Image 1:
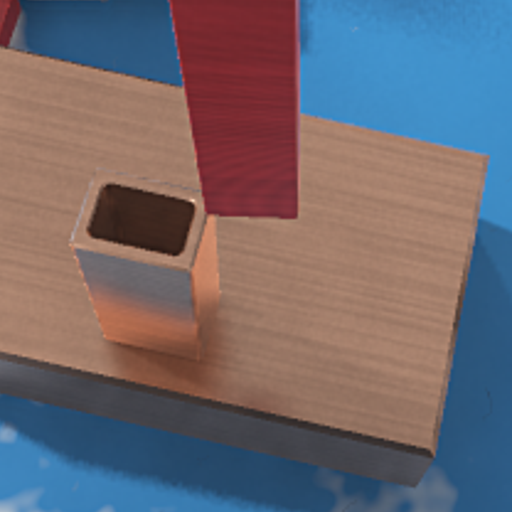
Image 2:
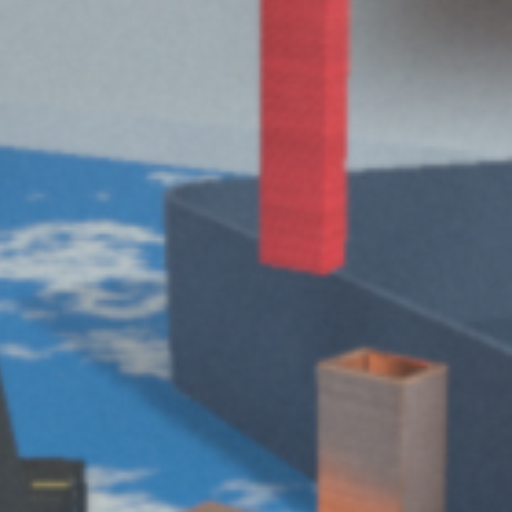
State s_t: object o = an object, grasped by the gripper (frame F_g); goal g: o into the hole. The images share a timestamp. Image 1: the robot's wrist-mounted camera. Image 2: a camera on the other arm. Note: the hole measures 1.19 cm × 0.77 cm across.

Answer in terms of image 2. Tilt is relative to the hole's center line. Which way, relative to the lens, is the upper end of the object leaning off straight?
Toward the lens
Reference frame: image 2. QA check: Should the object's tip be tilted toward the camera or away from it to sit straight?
The tip should be tilted 3.3° toward the camera.
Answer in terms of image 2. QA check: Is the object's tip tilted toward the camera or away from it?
The tip is tilted 3.3° away from the camera.
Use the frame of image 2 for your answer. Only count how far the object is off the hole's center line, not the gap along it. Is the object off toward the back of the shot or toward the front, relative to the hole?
Toward the back
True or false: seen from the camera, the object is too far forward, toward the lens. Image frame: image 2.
False
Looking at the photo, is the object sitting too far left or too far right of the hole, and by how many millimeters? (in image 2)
Too far left, 11.3 mm
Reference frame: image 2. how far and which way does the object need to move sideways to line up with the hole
11.3 mm right
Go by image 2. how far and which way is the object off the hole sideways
11.3 mm left
